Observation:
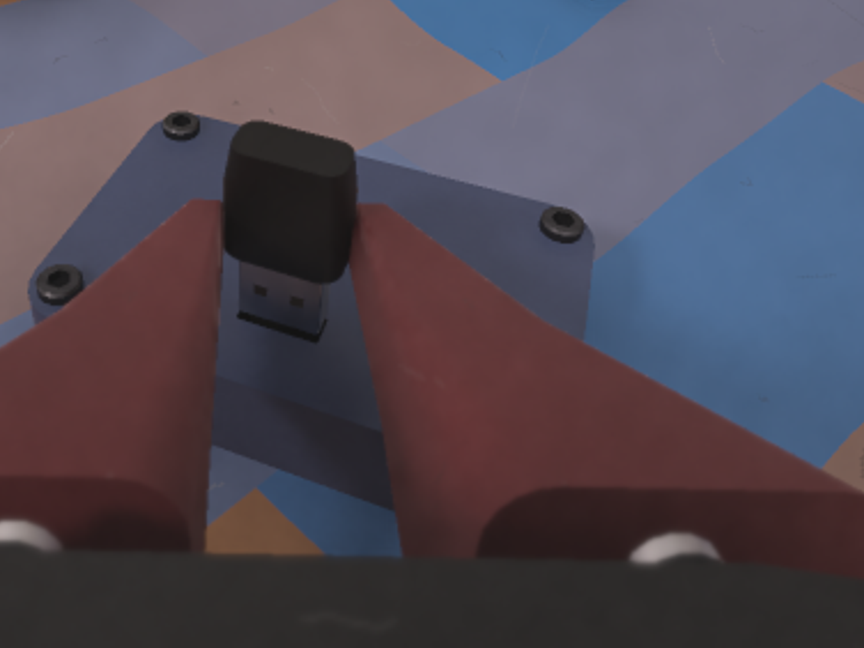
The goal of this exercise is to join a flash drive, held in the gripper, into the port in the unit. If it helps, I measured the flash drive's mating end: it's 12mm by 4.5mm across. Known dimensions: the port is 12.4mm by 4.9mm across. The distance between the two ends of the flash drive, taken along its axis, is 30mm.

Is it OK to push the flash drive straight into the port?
Yes. It's lined up and straight, so guide it straight in.
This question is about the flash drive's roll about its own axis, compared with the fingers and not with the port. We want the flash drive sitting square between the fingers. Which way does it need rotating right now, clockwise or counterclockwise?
It needs rotating counterclockwise, by 20.9°.
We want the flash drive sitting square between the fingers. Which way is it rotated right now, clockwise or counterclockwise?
Right now it's rotated clockwise, by 20.9°.
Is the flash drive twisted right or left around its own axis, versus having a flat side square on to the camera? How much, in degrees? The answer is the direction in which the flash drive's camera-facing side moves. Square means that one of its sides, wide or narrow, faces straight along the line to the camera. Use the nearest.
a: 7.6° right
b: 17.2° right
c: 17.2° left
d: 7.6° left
c
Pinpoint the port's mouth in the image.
[281, 318]
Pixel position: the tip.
[282, 312]
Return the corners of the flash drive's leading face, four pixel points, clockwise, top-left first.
[249, 288], [327, 313], [317, 336], [237, 311]
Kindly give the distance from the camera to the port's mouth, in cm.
12.7 cm
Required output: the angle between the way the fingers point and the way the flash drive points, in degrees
71.2°
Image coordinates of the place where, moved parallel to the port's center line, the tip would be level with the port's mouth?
[282, 318]
